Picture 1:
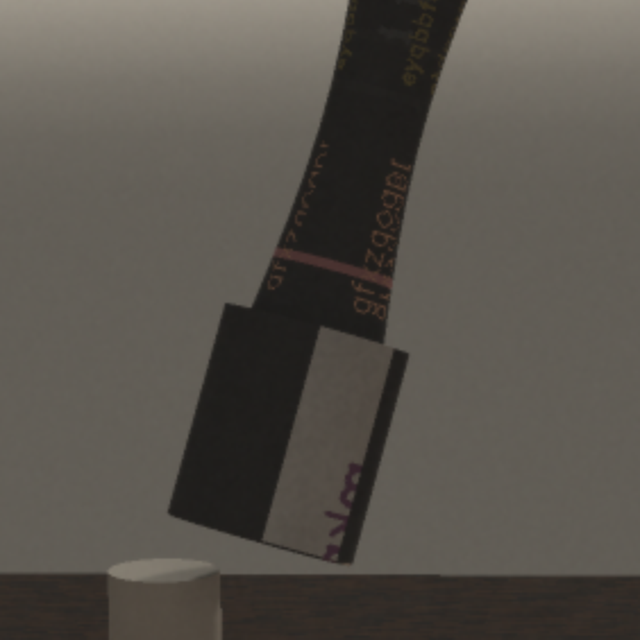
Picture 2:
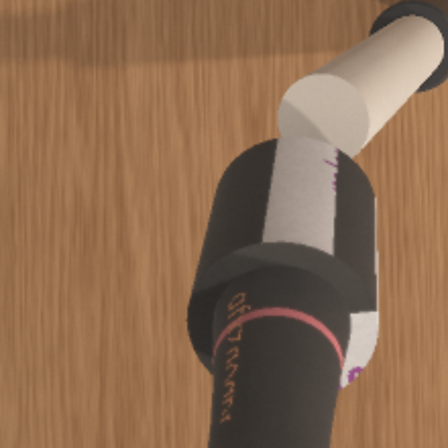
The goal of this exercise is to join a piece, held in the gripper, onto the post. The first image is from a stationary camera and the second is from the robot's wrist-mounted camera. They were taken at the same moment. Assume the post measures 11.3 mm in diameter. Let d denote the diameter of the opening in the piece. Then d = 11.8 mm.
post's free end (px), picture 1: x=163, y=570
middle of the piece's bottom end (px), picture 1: x=258, y=540
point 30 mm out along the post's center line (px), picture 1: x=156, y=276
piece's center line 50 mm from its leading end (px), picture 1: x=389, y=61
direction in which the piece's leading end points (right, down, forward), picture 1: [-0.27, 0.96, -0.07]
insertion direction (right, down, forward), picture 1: [0.03, 1.00, 0.07]
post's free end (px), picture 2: x=323, y=120
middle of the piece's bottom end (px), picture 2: x=295, y=208
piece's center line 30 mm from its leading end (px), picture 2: x=276, y=378
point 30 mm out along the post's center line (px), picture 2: x=250, y=180
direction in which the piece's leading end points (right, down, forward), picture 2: [0.04, -0.32, 0.95]
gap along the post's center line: 4 mm
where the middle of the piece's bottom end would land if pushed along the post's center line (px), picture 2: x=302, y=200
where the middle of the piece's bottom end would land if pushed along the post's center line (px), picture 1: x=259, y=576

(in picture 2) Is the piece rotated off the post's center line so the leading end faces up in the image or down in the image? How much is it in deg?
up, 16°

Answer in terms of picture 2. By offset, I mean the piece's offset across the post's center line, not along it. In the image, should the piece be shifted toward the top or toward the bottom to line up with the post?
Toward the top

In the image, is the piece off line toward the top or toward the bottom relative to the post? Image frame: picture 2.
Toward the bottom

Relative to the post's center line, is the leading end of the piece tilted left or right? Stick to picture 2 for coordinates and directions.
left
